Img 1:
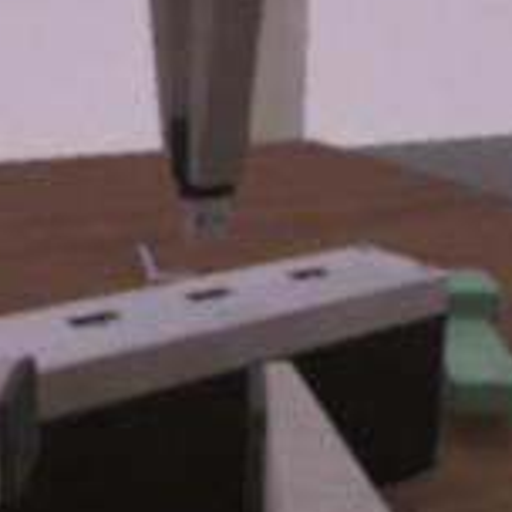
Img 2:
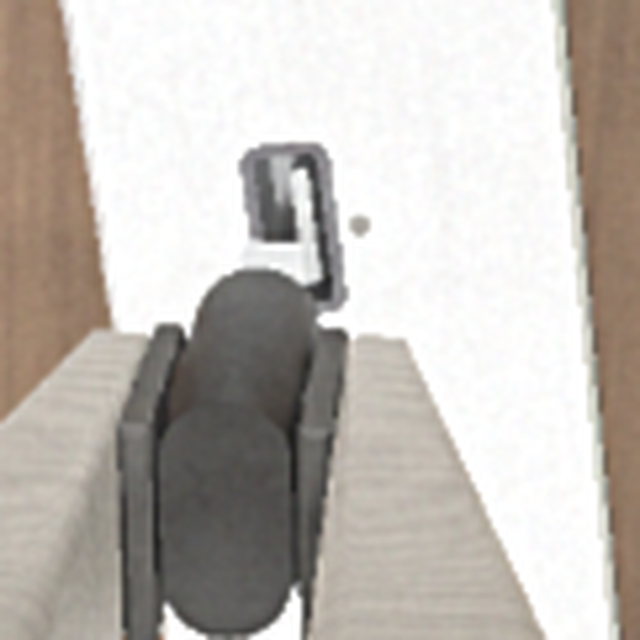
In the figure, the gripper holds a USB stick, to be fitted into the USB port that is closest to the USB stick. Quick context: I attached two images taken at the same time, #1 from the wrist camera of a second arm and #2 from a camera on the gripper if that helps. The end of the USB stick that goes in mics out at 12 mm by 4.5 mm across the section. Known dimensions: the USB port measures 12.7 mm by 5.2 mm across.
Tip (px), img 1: (206, 236)
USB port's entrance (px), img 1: (208, 294)
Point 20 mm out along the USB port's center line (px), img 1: (209, 228)
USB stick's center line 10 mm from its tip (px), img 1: (206, 202)
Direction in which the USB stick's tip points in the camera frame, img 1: [-0.01, 0.95, 0.31]
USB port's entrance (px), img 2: (293, 230)
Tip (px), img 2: (274, 318)
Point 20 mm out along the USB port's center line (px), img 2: (272, 319)
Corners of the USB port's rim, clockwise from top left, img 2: (251, 159), (316, 152), (335, 300), (271, 306)
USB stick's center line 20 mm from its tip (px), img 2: (248, 429)
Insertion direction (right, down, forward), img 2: [0.00, -0.30, 0.95]
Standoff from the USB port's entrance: 17.5 mm
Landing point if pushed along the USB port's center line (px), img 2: (292, 240)
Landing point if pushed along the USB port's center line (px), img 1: (206, 294)
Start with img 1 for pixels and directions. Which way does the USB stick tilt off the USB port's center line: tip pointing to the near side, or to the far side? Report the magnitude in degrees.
0°
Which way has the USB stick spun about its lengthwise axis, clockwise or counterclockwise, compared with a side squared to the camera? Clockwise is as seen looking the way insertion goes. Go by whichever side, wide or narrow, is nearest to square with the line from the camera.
Counterclockwise
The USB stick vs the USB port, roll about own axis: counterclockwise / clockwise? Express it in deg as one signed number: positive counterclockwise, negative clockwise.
-7
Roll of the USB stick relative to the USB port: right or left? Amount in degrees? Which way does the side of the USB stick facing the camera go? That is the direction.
7° left
